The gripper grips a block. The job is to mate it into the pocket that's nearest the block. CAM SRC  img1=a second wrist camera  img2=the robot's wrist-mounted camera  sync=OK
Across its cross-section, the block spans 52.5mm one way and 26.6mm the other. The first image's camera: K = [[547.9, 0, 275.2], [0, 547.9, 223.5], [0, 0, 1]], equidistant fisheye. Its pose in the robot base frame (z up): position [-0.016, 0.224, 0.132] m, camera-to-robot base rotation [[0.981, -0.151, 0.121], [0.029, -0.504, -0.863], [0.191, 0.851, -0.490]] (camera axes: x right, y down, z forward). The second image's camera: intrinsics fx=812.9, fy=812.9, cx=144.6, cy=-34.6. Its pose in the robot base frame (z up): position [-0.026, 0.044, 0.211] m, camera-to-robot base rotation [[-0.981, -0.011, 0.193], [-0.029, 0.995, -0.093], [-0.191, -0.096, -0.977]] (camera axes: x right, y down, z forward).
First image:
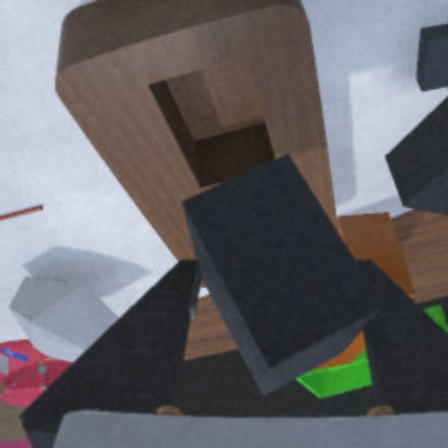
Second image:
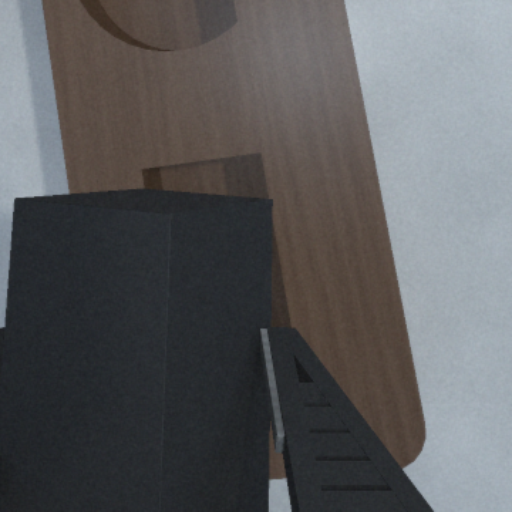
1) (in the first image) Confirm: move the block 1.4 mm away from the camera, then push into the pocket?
No. Tilt the block's tail end 17.3° left and 7.3° towards the camera, pivoting on its leading end. Roll it 9.6° counterclockwise, as seen from its tail end. Then make that move, and push it straight in.
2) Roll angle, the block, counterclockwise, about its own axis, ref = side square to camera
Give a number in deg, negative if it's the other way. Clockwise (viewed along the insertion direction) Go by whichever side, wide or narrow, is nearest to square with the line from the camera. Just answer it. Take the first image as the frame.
-10.4
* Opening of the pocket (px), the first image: (220, 130)
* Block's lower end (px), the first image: (237, 224)
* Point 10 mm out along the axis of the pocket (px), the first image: (224, 156)
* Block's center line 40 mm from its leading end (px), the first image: (312, 356)
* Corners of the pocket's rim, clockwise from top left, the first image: (147, 84), (246, 56), (278, 168), (200, 188)
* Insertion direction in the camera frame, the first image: [-0.19, -0.85, 0.49]
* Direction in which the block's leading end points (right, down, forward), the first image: [-0.48, -0.81, 0.34]
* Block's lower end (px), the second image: (200, 344)
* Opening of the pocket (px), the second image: (220, 282)
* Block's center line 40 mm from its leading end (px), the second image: (79, 402)
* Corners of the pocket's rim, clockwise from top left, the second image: (141, 169), (261, 152), (304, 403), (179, 414)
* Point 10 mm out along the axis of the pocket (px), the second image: (215, 296)
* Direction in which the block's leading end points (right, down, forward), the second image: [0.48, 0.20, 0.86]
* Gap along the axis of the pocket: 33.9 mm
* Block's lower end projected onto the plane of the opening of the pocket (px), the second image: (219, 289)
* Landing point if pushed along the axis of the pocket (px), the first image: (220, 127)
